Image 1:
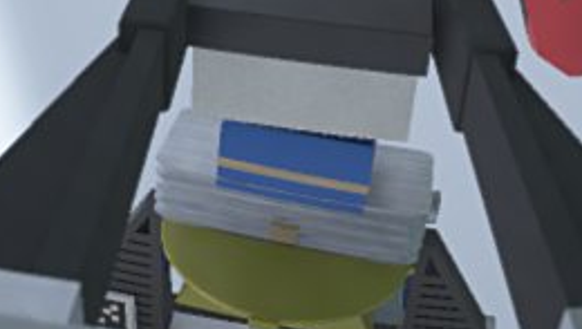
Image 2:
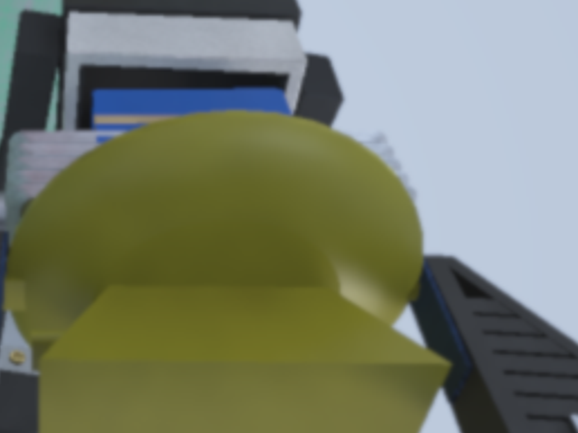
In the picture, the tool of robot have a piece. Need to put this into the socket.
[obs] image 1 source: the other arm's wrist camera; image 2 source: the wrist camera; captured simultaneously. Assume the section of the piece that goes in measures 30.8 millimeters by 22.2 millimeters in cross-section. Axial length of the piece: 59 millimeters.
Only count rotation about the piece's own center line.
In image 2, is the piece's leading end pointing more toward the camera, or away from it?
Away
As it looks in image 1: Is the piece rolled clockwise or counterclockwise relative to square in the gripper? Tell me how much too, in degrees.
Clockwise, 2°
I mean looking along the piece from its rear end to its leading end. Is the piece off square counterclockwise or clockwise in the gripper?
Counterclockwise
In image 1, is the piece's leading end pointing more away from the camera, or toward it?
Toward
